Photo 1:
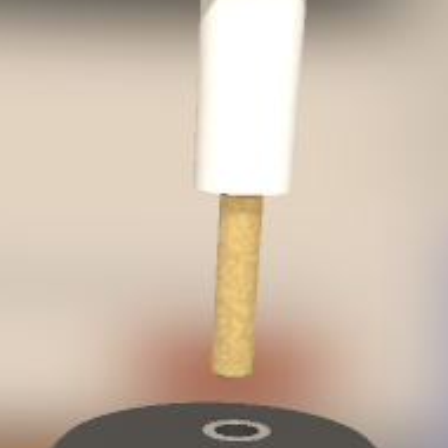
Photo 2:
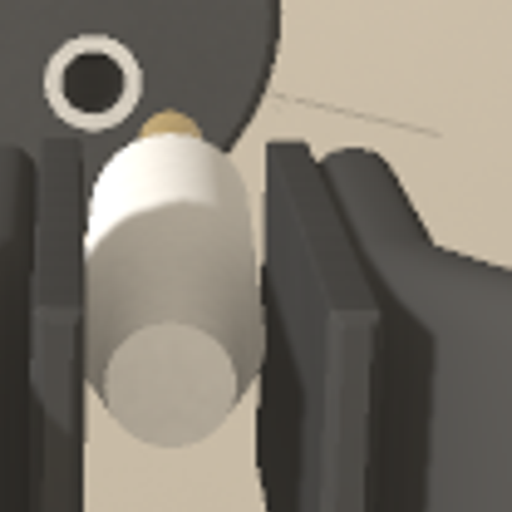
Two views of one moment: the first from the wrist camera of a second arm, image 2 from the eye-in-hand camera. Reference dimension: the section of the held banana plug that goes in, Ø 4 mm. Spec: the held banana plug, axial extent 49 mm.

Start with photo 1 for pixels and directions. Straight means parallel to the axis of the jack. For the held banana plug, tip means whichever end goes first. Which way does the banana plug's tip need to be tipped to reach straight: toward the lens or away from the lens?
Toward the lens, by 2°.
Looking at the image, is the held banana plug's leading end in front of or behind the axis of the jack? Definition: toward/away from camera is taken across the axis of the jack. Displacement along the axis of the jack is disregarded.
behind
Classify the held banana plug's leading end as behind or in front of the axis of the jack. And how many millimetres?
5.8 mm behind
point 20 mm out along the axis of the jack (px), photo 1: (243, 214)
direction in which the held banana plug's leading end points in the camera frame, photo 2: [0.05, -0.26, 0.97]
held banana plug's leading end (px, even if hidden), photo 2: (170, 139)
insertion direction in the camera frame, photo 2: [0.01, -0.25, 0.97]
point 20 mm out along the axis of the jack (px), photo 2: (96, 151)
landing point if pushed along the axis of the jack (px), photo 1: (230, 412)
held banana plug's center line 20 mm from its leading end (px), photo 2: (170, 219)
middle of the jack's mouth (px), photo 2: (93, 82)
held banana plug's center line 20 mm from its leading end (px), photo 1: (243, 165)
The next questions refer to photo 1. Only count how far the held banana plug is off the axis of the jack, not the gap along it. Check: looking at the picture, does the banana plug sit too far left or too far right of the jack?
Too far left
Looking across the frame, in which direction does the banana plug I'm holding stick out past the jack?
To the left.
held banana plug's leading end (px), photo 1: (231, 376)
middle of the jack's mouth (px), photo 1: (236, 430)
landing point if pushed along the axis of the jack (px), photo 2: (167, 127)
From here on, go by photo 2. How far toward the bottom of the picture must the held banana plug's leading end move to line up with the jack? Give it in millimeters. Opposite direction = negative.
-3.0
